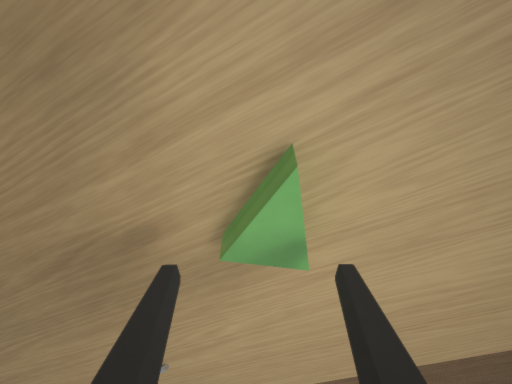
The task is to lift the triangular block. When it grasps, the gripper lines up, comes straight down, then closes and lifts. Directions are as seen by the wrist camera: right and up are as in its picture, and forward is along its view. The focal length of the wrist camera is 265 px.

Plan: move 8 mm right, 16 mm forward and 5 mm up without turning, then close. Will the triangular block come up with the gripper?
No

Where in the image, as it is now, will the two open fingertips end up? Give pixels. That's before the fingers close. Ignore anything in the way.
(200, 254) and (342, 253)

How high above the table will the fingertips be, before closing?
36 mm

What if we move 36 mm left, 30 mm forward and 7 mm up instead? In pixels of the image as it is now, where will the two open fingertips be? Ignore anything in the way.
(136, 246) and (266, 245)

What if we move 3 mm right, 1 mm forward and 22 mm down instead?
(185, 311) and (342, 311)

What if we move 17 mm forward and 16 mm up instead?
(187, 235) and (327, 234)

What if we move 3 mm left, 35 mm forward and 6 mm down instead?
(190, 263) and (316, 263)

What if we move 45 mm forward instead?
(197, 251) and (317, 251)

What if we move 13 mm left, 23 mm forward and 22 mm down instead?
(168, 295) and (304, 295)

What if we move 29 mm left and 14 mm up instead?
(123, 243) and (281, 242)

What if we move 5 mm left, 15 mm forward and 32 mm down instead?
(178, 317) and (320, 316)
